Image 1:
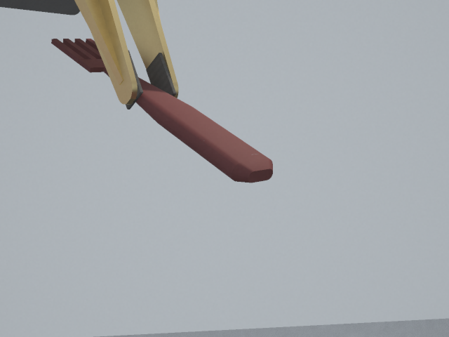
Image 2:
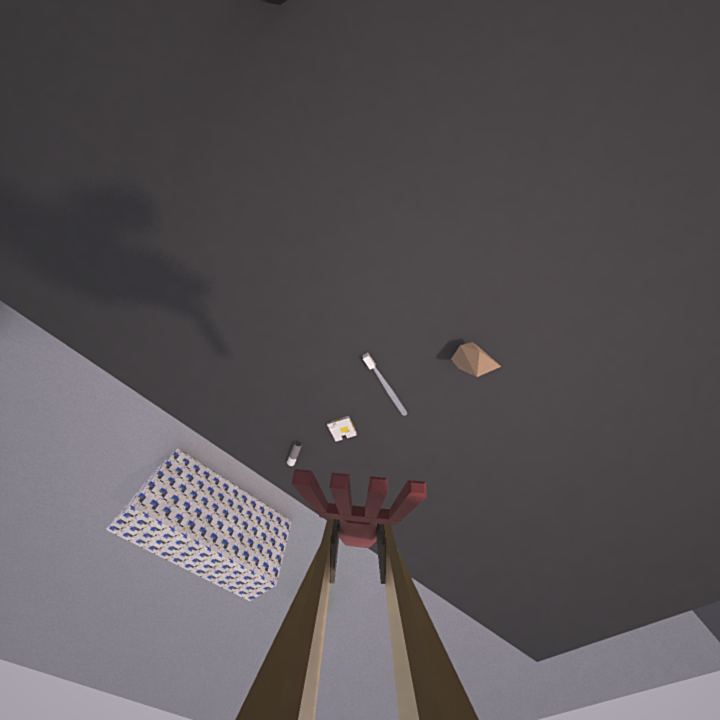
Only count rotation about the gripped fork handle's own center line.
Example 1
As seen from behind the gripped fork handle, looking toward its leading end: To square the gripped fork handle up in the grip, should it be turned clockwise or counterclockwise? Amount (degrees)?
Counterclockwise, 5°
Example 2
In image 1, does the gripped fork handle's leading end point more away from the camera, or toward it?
Toward
